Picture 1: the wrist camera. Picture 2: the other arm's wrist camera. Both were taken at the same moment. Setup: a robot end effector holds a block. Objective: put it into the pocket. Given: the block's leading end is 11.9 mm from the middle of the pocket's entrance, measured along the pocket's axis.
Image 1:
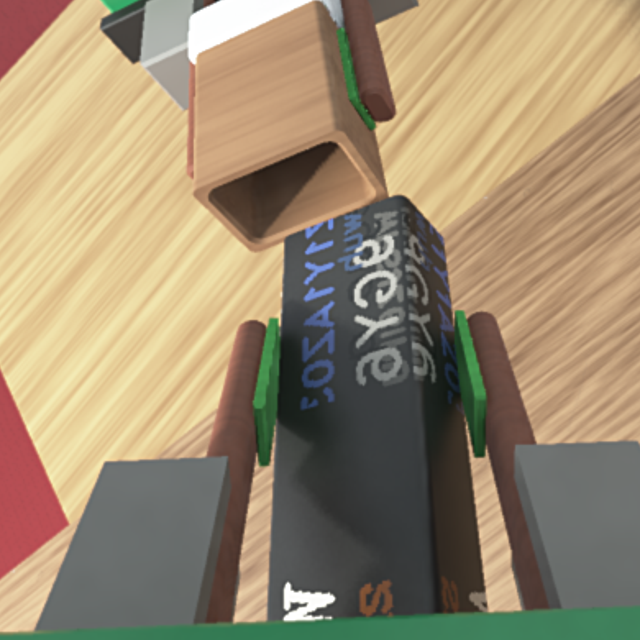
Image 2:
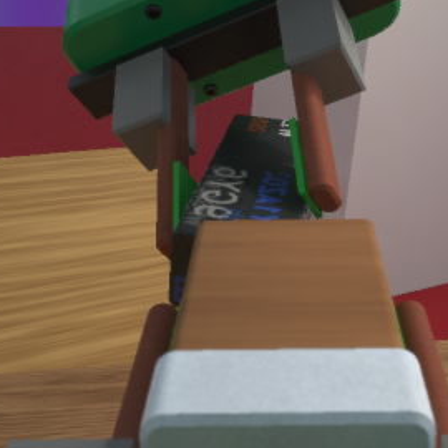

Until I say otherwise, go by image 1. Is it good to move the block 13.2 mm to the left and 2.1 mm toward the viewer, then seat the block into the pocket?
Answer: Not yet. Swing the block's tail end 6 degrees to the right, pivoting on its leading end. Roll it 6 degrees clockwise, as seen from its tail end. Then make that move, and guide it straight in.
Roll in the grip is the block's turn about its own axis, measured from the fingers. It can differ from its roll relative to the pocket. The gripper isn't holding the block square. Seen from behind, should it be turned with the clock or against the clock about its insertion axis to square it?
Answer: It should be turned with the clock.
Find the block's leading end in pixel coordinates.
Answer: (364, 238)
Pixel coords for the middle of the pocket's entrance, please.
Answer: (293, 195)
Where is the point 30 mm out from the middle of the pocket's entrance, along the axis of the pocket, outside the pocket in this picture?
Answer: (306, 321)
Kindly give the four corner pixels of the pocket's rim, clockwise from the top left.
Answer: (207, 194), (334, 140), (376, 197), (257, 244)
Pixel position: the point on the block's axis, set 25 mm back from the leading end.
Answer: (368, 353)
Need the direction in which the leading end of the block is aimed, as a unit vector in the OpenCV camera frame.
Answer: [-0.03, -0.73, 0.68]
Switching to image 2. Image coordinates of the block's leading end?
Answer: (232, 278)
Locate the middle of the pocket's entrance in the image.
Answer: (286, 278)
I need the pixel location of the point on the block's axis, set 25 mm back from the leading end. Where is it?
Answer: (249, 225)
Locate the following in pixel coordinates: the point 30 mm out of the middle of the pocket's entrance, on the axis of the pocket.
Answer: (285, 213)
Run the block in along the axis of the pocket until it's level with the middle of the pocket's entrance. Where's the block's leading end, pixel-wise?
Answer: (229, 308)
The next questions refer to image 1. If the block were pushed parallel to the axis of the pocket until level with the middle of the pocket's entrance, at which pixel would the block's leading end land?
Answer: (356, 193)
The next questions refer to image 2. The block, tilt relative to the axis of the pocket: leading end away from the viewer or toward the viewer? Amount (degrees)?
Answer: Away, 1 degree
